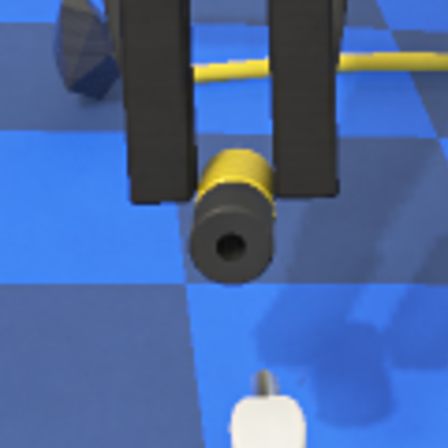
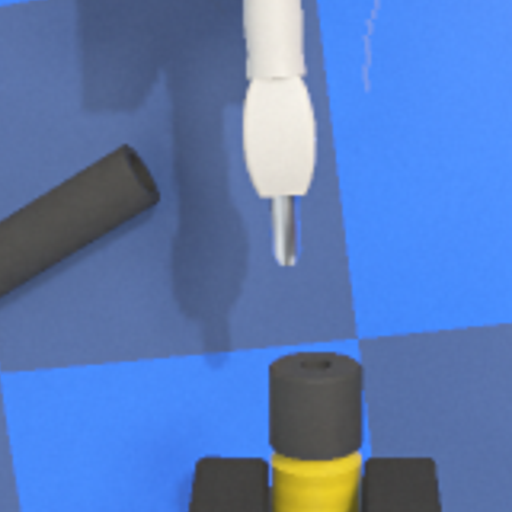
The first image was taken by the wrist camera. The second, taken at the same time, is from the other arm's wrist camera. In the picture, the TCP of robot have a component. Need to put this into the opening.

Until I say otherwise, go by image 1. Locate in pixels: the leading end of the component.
(263, 376)

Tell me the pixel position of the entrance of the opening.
(231, 247)

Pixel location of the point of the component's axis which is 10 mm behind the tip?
(267, 423)

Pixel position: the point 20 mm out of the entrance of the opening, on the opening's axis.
(224, 317)

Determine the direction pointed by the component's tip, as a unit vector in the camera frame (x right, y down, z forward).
[-0.05, -0.50, 0.86]

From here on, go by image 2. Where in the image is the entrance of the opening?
(315, 364)

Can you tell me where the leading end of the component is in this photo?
(287, 264)

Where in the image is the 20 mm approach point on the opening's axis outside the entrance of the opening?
(314, 188)

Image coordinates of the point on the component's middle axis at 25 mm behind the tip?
(275, 56)

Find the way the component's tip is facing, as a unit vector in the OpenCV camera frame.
[0.06, 0.99, 0.13]

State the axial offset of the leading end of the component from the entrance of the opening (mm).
8.2 mm

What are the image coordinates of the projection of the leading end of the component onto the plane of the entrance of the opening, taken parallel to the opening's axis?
(288, 329)

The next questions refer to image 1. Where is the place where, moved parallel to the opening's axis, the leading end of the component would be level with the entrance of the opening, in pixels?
(264, 346)

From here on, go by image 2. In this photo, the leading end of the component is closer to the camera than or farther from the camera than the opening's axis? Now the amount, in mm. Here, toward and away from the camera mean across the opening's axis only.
Farther, 13.8 mm

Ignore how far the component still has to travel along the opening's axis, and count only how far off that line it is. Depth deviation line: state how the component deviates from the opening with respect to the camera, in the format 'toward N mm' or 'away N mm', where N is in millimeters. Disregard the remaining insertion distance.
away 13.8 mm

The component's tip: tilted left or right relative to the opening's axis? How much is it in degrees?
Right, 3°

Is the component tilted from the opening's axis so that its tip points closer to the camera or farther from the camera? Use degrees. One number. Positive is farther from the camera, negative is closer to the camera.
-6

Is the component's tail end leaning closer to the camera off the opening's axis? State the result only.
No
